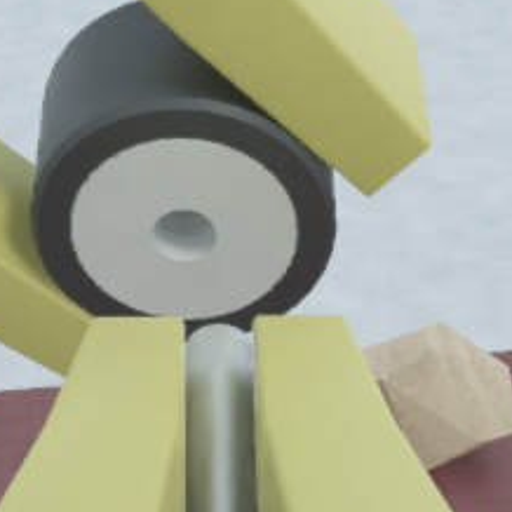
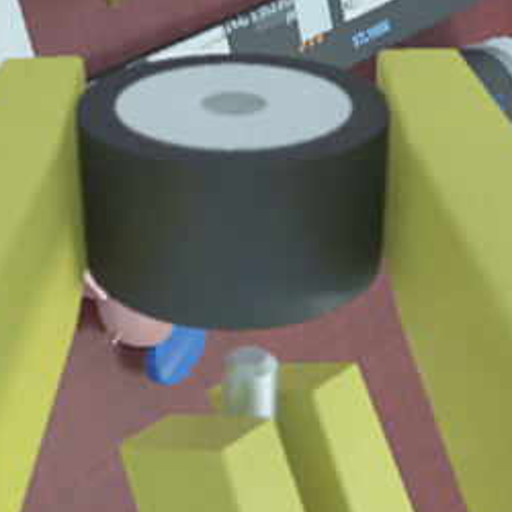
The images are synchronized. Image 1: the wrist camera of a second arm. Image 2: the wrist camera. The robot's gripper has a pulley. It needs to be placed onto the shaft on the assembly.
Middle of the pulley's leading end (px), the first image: [184, 235]
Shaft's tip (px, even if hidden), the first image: [218, 341]
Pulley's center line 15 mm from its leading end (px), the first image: [186, 149]
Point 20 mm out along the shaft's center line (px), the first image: [216, 217]
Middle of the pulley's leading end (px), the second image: [234, 259]
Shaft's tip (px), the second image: [249, 355]
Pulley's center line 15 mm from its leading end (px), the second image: [233, 137]
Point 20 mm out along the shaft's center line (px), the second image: [246, 209]
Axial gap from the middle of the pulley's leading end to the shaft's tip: 1.53 cm
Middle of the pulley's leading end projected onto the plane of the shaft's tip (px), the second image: [237, 370]
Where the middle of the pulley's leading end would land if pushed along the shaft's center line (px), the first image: [184, 332]
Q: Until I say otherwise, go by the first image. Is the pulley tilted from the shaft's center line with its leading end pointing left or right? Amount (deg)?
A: Left, 1°
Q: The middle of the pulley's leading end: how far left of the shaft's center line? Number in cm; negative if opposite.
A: 0.36
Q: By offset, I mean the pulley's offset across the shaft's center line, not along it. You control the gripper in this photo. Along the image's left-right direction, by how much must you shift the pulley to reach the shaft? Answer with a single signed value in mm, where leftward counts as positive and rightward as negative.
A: -3.6 mm
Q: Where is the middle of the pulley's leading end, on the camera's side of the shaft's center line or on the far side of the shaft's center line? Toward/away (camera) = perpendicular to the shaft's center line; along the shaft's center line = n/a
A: Camera's side
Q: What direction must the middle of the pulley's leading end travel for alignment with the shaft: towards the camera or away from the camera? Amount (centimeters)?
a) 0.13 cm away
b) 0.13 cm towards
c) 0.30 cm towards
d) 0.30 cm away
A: a
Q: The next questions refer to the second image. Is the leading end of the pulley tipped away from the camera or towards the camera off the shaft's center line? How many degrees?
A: 0°
